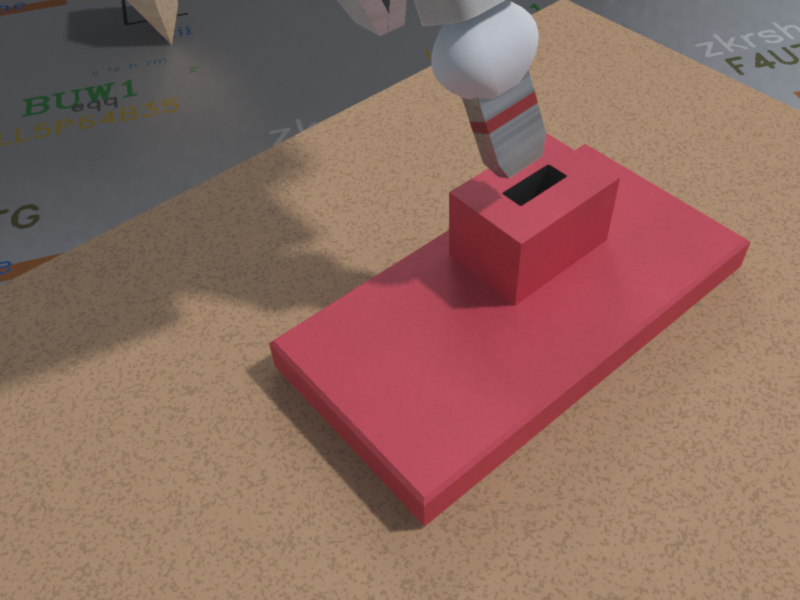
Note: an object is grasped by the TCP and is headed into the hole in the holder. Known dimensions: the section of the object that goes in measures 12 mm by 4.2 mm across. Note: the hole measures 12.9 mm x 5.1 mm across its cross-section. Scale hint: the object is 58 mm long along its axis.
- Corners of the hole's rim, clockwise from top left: (501, 193), (548, 163), (568, 176), (520, 206)
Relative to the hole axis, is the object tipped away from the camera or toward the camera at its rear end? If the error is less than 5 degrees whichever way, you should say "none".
Away
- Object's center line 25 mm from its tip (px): (478, 28)
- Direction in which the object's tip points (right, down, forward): [0.34, 0.82, 0.47]
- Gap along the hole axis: 8.4 mm
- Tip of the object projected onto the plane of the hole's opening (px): (517, 202)
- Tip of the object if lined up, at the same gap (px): (538, 148)
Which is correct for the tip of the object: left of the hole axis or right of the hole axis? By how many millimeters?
Left, 3.0 mm
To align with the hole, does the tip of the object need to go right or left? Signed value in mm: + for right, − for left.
3.0
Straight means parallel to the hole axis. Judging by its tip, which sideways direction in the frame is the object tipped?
Right
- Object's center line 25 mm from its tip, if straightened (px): (532, 38)
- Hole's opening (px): (534, 184)
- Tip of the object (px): (520, 166)
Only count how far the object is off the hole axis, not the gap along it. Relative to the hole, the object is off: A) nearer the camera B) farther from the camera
A
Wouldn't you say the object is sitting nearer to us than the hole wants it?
Yes
